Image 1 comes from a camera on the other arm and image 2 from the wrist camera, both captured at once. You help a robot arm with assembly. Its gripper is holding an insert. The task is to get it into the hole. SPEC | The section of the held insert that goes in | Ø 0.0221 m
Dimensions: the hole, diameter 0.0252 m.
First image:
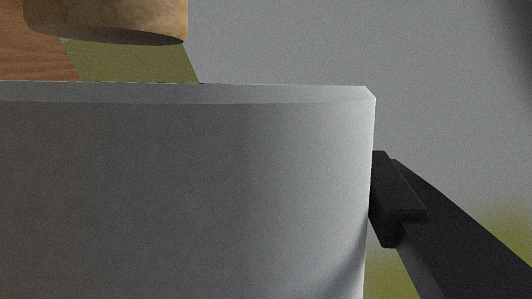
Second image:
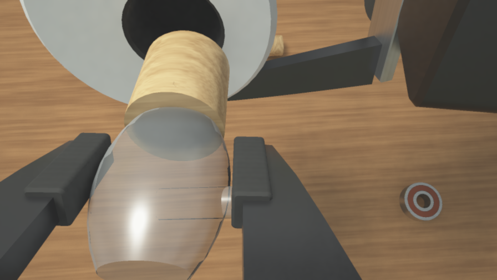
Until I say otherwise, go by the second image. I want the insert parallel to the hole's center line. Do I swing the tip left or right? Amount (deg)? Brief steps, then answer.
Tip at [188, 65]
50 mm back along its center line: [151, 240]
If it were straight, that would be at [158, 244]
The difference has a component of 7.6 px left
At about 5.91 px/mm, that's 7.6 / 5.91 = 1.3 mm
Its rear end leans asin(1.3 / 50) = 1° that way, so its tip points right
=> 1° left

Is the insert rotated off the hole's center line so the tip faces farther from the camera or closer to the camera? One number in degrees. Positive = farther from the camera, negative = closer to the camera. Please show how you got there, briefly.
Tip at [188, 65]
50 mm back along its center line: [151, 240]
If it were straight, that would be at [158, 244]
The difference has a component of 2.6 px closer to the camera
At about 2.43 px/mm, that's 2.6 / 2.43 = 1.1 mm
Its rear end leans asin(1.1 / 50) = 1° that way, so its tip points farther from the camera
=> 1

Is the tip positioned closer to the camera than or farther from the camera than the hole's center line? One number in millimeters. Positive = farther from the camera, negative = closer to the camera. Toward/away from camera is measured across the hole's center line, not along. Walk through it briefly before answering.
The second image: tip at [188, 65], hole at [174, 32]
The first image: tip at [112, 36], hole at [161, 82]
Let g be the gap along the axis, d the offset away from the second image's camera, and s the offset to the right in the second image
s ≈ 5.5 mm
In the second image it looks 7.2 mm out along the axis: 0.56 g + 0.83 d - 0.04 s = 7.2
In the first image it looks 6.6 mm out along the axis: 1.0 g = 6.6
Solving: g = 6.6 mm, d = 4.5 mm
=> 4.5
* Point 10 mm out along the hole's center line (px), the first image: [159, 18]
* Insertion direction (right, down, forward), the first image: [-0.02, 0.98, 0.18]
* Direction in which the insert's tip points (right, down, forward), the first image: [-0.04, 0.99, 0.16]
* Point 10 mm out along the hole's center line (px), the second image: [168, 54]
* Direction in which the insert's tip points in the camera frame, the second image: [0.01, -0.74, 0.67]
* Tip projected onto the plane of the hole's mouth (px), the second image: [191, 51]
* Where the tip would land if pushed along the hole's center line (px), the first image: [114, 82]

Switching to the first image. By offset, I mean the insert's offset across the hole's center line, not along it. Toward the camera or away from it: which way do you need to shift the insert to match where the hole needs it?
Away

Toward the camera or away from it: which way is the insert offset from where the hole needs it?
Toward

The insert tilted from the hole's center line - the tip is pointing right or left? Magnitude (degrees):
2° left

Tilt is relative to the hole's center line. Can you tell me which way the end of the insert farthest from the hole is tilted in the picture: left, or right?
Right
